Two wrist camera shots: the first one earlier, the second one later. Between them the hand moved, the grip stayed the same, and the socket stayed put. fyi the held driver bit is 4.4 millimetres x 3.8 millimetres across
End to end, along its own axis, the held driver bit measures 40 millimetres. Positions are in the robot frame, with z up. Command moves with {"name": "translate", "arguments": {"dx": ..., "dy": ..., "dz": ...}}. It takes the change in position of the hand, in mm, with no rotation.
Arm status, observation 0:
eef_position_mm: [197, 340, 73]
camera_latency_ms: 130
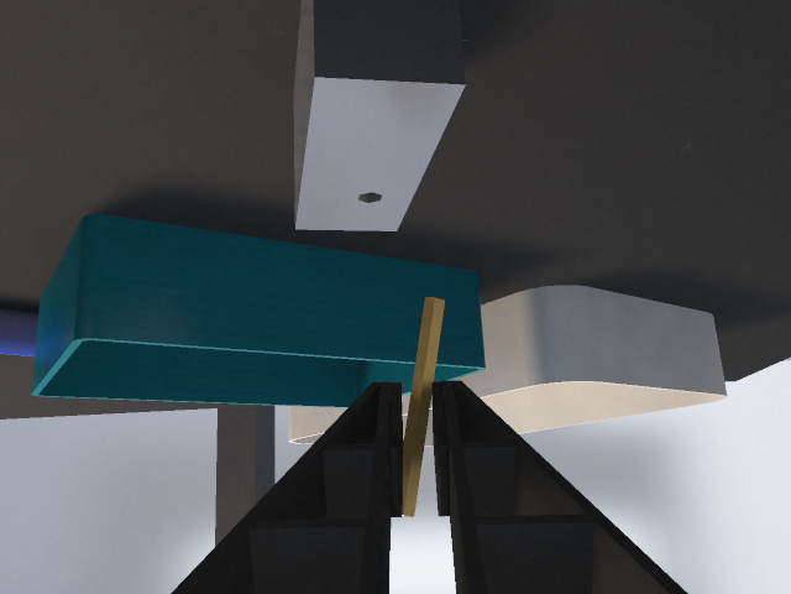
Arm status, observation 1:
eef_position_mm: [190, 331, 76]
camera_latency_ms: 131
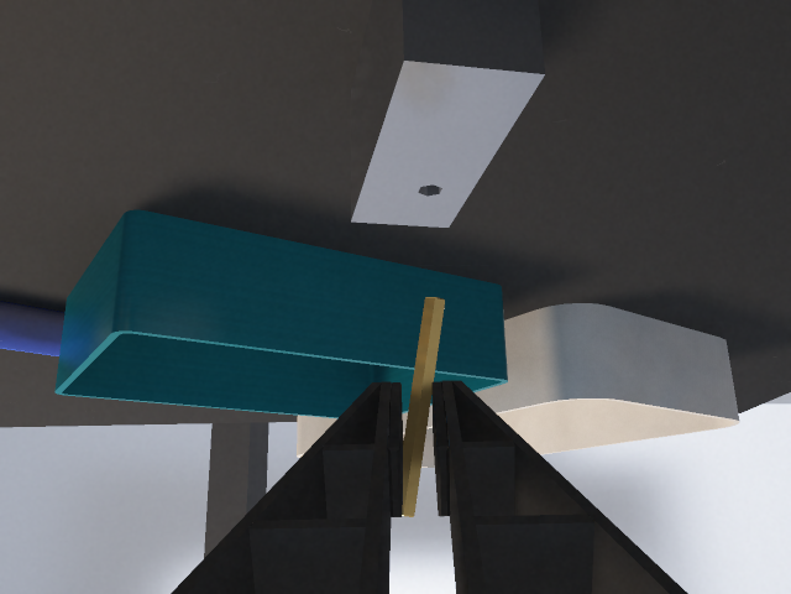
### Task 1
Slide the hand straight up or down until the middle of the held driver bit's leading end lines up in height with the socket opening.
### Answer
{"name": "translate", "arguments": {"dx": 0, "dy": 0, "dz": -23}}
